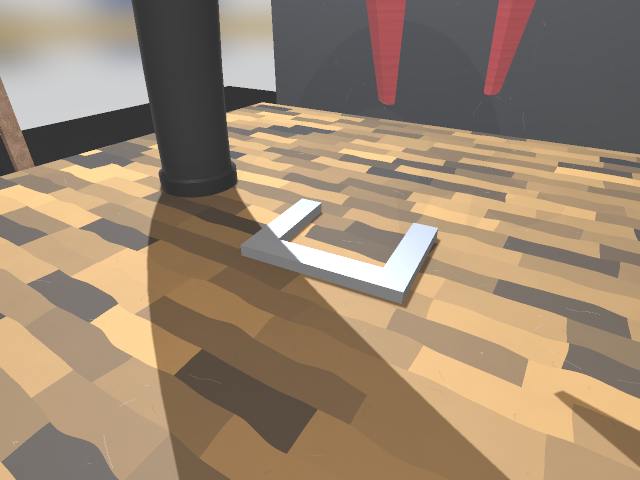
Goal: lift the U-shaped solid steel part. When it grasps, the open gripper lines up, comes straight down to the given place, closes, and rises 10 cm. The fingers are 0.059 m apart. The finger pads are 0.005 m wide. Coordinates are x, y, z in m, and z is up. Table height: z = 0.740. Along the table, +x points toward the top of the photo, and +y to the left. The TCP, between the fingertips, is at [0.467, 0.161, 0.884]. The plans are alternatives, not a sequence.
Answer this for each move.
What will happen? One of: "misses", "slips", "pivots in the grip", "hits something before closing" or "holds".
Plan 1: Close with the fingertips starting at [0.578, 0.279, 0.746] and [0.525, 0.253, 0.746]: hits something before closing
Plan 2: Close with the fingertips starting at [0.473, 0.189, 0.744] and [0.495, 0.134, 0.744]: slips
